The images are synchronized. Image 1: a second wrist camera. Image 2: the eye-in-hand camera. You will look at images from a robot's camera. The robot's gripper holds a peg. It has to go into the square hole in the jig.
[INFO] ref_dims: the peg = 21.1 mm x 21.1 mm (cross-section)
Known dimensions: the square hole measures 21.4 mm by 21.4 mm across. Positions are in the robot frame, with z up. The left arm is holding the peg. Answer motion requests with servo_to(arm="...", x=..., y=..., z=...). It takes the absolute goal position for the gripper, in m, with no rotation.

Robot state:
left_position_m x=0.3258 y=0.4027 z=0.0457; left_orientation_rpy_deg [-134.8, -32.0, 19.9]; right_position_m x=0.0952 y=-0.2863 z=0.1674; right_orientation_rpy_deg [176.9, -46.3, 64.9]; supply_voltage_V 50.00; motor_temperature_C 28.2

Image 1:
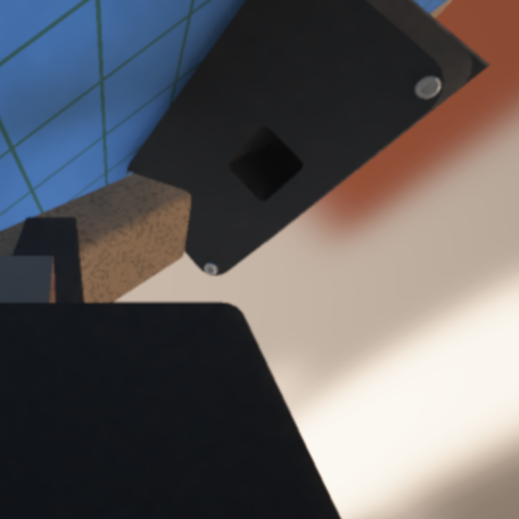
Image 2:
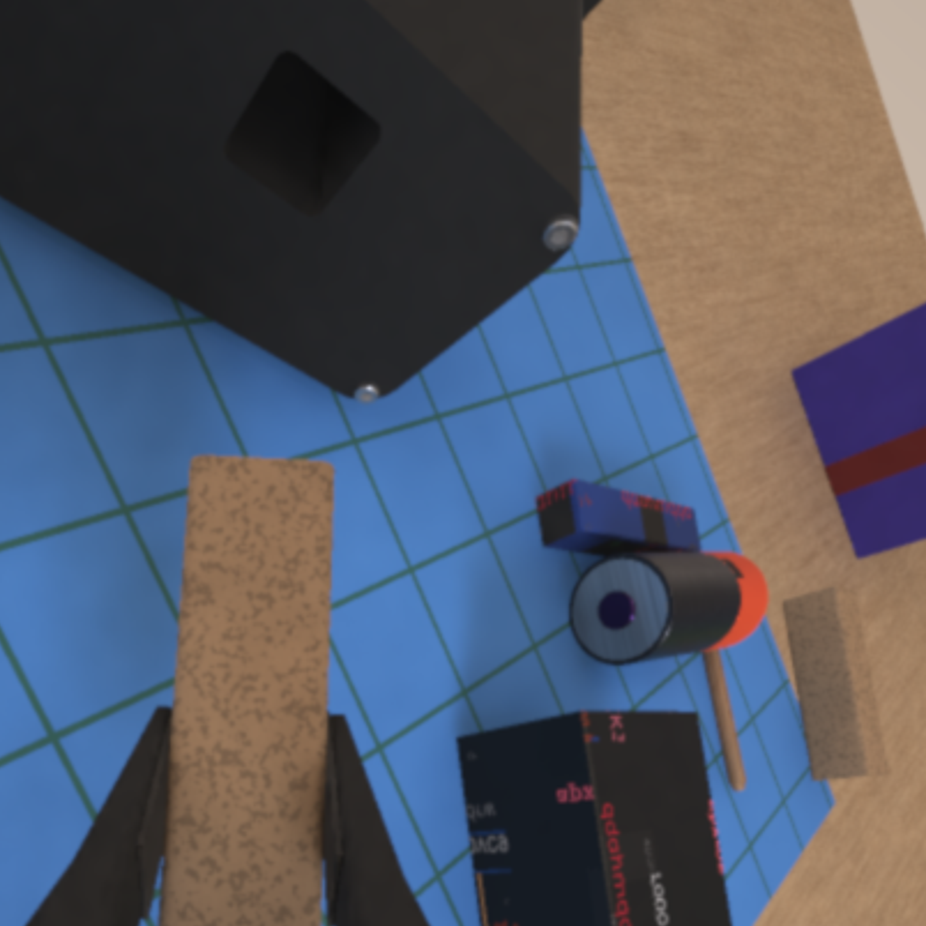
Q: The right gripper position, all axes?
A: x=0.0952 y=-0.2863 z=0.1674

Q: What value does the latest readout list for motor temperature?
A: 28.2 C
